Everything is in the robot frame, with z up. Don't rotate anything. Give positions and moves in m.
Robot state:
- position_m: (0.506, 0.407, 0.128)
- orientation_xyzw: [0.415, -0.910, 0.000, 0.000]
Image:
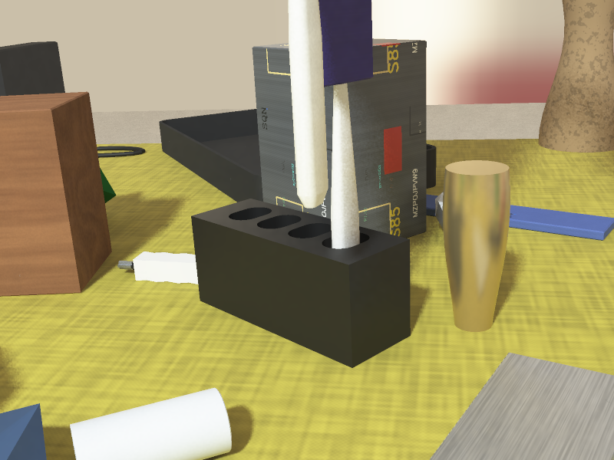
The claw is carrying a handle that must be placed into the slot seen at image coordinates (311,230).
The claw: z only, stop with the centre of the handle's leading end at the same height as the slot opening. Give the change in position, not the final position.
(0.000, 0.000, -0.028)
